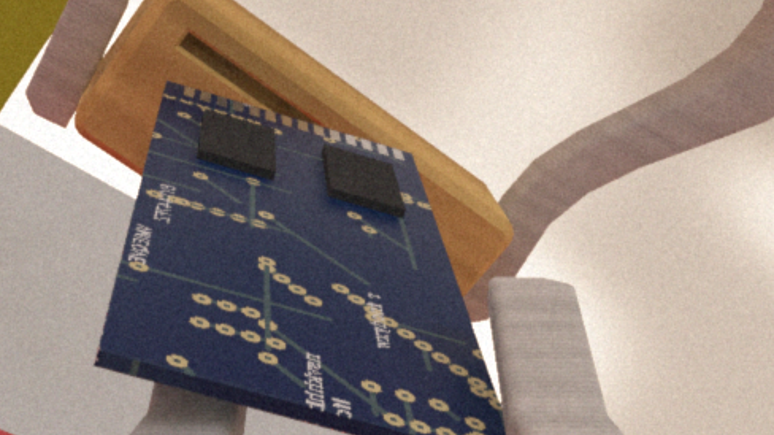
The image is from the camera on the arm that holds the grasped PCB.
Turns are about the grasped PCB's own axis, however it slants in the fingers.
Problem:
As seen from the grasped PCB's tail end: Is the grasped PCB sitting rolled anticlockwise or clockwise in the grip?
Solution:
Clockwise
